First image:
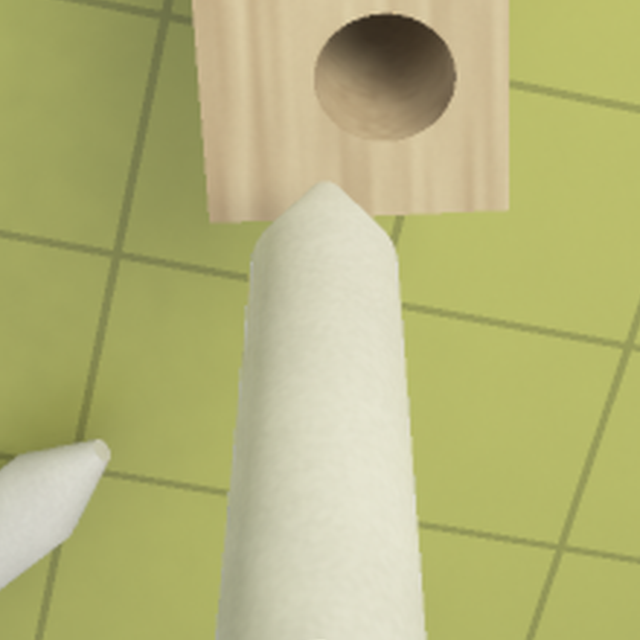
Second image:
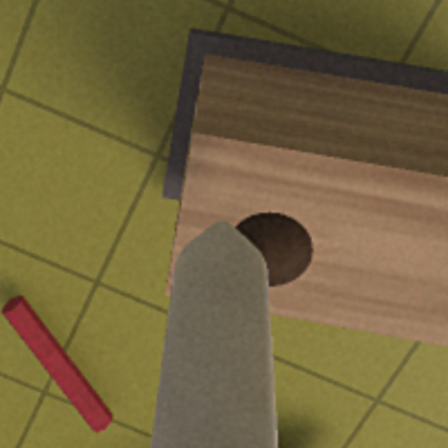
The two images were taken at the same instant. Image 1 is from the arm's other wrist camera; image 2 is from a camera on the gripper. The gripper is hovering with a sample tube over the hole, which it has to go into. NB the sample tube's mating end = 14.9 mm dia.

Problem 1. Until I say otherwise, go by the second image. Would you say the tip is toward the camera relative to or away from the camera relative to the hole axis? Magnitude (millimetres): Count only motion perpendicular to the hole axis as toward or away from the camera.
Toward, 9.0 mm

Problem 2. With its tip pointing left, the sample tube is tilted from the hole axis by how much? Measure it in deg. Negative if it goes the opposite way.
0

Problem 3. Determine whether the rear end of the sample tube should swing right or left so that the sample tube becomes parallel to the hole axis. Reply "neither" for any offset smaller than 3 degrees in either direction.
neither

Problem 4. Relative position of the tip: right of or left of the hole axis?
Left

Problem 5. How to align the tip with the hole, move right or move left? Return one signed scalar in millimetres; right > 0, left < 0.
+8.5

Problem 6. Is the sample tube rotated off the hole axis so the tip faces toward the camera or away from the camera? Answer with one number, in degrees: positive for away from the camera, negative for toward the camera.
0
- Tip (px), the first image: x=325, y=196
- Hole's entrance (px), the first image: x=385, y=78
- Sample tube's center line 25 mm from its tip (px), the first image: x=323, y=342
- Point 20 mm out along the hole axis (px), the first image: x=391, y=172
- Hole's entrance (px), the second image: x=269, y=250
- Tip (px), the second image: x=222, y=229
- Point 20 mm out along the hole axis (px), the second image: x=273, y=316
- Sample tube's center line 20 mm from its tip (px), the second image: x=219, y=297
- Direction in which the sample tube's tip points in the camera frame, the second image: [0.10, -0.35, 0.93]
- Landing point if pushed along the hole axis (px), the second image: x=223, y=207
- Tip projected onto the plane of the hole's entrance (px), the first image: x=325, y=159
